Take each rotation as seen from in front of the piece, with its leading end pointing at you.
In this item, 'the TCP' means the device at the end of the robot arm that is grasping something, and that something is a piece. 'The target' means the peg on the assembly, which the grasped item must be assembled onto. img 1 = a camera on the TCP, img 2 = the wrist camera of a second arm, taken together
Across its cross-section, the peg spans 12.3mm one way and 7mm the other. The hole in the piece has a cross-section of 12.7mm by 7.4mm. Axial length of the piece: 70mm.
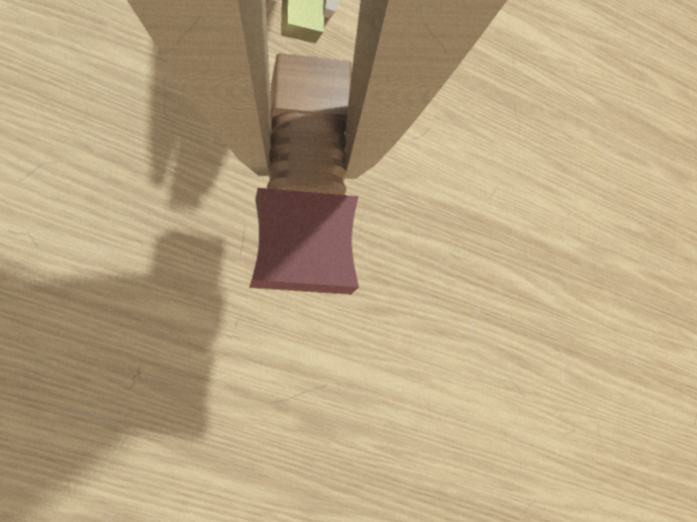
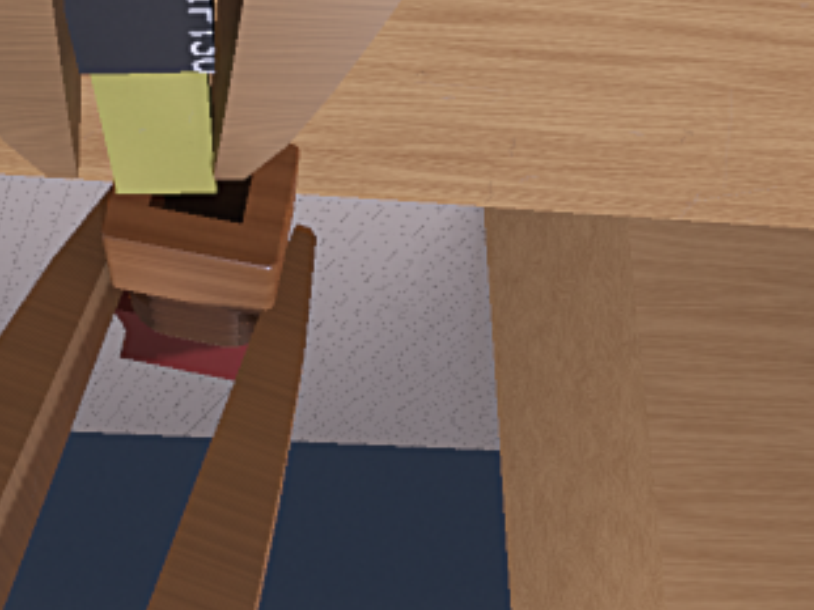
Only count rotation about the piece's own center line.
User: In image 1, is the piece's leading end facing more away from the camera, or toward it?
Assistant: Away
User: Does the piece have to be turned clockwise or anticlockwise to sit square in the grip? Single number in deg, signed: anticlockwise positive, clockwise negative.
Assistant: -8
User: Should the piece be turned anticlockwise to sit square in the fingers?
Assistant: No
